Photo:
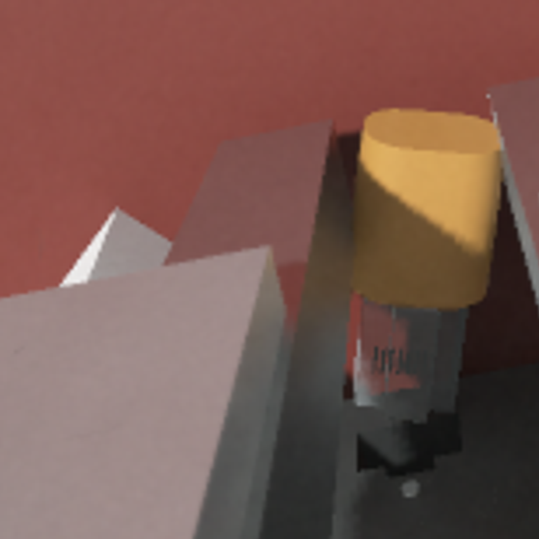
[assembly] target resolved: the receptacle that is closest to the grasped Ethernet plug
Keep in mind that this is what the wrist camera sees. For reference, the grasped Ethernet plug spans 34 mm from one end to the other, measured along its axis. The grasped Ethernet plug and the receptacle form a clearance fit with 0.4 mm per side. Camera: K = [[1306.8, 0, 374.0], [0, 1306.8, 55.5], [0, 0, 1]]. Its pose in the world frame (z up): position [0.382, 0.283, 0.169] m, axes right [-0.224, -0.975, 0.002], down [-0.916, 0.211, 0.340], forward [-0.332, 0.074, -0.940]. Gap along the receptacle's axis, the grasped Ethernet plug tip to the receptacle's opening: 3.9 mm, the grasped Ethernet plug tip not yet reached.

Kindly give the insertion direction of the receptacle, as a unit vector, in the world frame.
[-1.00, 0.00, 0.00]
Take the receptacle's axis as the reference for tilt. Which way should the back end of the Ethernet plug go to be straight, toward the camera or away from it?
Away from the camera, by 2.7°.
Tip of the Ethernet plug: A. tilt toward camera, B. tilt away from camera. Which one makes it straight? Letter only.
A
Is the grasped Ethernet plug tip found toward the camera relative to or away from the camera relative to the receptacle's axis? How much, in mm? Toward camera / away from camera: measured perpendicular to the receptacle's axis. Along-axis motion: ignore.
away, 4 mm
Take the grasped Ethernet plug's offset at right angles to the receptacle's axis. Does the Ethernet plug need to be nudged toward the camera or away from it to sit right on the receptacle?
Toward it
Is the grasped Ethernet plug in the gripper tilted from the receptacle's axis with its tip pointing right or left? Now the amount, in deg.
left, 18.1 degrees
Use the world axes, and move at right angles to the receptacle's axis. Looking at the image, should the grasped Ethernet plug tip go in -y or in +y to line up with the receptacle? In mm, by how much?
0 mm
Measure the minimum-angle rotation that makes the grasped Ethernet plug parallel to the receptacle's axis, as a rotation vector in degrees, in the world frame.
[0, 0, 18]
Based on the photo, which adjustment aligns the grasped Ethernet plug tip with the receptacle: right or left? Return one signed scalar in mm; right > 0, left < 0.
-1
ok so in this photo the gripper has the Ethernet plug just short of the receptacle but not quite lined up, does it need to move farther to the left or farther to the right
farther to the left
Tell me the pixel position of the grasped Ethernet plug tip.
x=402, y=393
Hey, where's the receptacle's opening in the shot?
x=408, y=442
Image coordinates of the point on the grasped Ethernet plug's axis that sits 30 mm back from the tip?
x=430, y=164
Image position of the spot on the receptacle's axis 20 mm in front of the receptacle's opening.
x=370, y=295
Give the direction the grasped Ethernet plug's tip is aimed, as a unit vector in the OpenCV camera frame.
[-0.09, 0.93, 0.34]
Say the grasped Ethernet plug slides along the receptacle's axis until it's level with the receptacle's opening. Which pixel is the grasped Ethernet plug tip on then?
x=409, y=420
